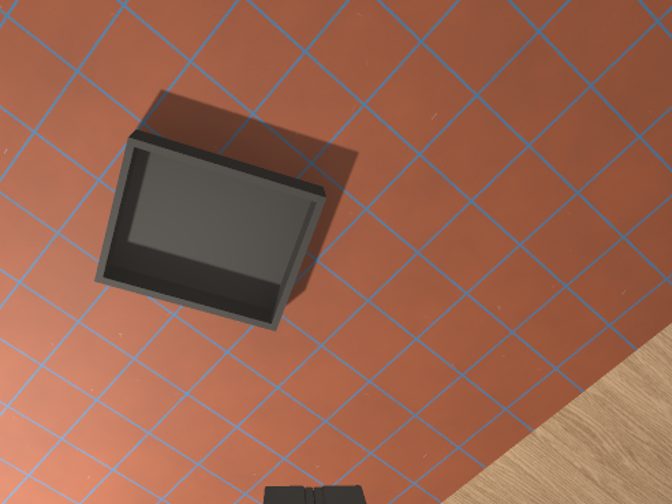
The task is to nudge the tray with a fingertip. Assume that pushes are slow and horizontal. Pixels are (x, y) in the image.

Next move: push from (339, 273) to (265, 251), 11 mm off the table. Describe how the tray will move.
It slides along with almost no turn.

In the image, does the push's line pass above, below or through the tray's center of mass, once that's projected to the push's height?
Through it

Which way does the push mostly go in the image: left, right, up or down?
left
